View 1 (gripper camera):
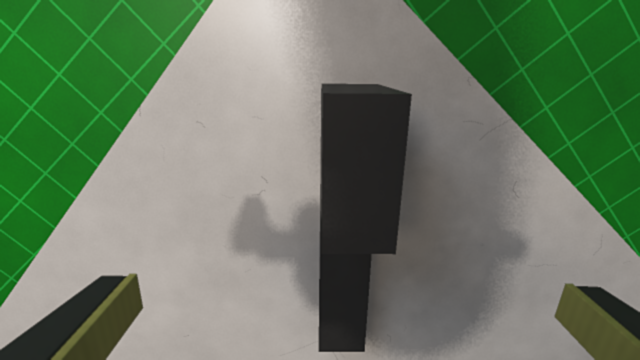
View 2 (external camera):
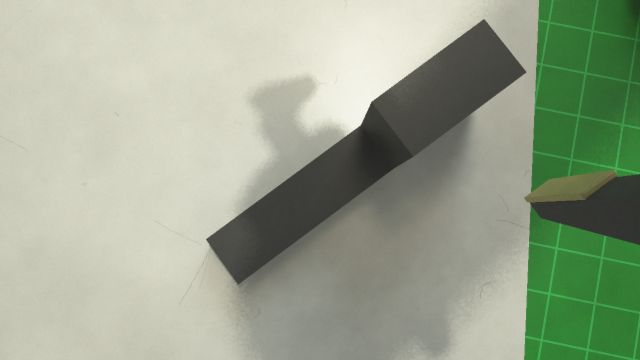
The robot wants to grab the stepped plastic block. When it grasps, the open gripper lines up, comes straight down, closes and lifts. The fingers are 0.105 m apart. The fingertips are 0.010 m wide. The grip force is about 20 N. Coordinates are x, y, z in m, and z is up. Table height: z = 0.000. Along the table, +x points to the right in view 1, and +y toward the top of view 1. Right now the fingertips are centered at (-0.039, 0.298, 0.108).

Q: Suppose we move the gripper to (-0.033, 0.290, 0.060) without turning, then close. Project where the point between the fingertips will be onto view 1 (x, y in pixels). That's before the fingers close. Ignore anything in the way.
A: (354, 231)

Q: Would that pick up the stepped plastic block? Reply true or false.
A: true
